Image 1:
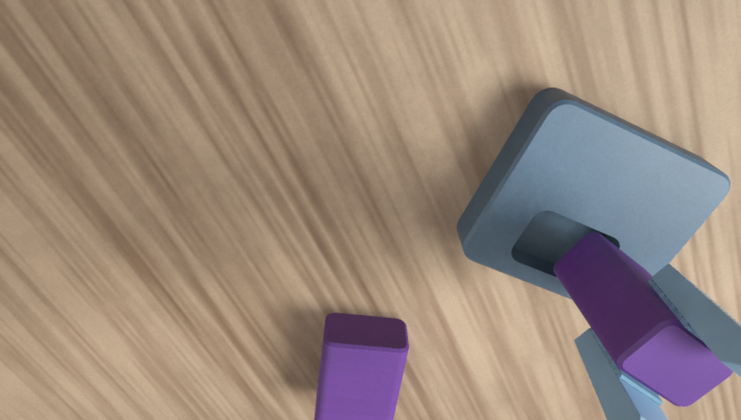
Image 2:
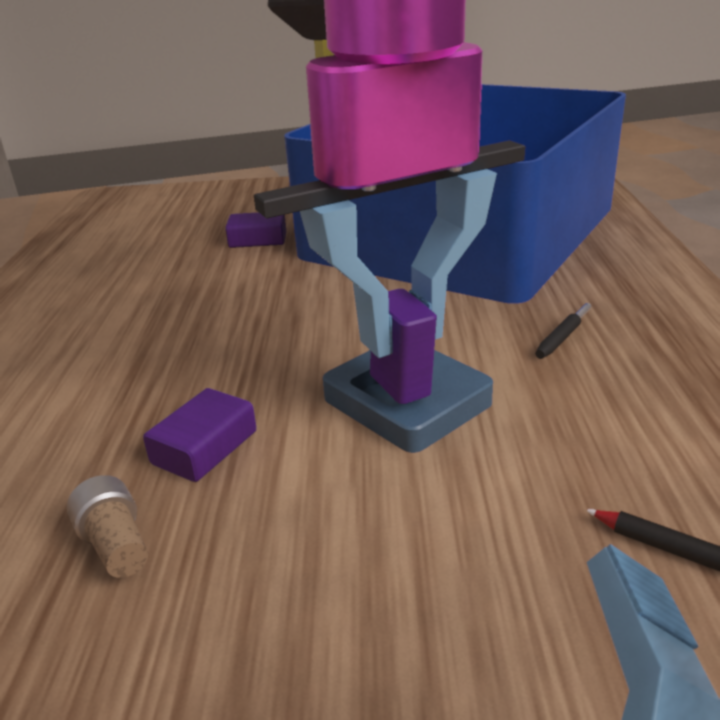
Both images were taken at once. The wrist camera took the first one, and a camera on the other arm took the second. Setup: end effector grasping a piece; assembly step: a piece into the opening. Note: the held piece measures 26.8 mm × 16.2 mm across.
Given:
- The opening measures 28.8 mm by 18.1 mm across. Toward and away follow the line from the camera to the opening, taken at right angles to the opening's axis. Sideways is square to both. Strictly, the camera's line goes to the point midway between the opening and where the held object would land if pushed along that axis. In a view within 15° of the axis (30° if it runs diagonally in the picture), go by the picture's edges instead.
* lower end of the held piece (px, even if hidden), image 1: (600, 270)
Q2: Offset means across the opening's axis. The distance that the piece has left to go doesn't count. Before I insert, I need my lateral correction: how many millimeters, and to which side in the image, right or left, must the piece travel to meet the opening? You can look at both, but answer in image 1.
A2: 5 mm, left
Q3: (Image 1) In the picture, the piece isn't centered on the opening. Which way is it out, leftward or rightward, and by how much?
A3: Rightward, 5 mm
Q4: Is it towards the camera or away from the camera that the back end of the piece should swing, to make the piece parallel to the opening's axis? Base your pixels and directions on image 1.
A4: towards
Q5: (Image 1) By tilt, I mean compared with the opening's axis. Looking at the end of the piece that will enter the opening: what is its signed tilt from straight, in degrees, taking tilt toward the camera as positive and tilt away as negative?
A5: 3°
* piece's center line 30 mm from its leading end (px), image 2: (402, 321)
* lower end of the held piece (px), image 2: (399, 384)
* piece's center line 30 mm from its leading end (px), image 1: (659, 344)
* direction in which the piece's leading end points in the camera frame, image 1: [-0.09, -0.47, 0.88]
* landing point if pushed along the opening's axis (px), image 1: (593, 260)
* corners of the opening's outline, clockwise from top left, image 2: (346, 381), (376, 365), (423, 390), (392, 408)
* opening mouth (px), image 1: (565, 249)
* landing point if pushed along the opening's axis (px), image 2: (400, 394)
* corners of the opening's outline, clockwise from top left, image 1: (540, 206), (625, 242), (588, 289), (505, 257)
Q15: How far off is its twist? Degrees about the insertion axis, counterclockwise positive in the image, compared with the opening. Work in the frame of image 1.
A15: -14
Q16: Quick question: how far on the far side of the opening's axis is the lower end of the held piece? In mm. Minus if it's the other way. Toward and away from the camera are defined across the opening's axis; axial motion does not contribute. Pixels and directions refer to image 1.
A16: 8
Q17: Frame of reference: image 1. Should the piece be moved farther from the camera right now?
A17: No
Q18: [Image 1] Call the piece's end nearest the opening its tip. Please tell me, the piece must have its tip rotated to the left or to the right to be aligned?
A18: To the right.
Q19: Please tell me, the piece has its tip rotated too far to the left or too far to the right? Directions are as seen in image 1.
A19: Too far to the left.
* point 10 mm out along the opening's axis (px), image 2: (383, 365)
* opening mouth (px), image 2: (384, 385)
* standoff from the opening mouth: 5 mm
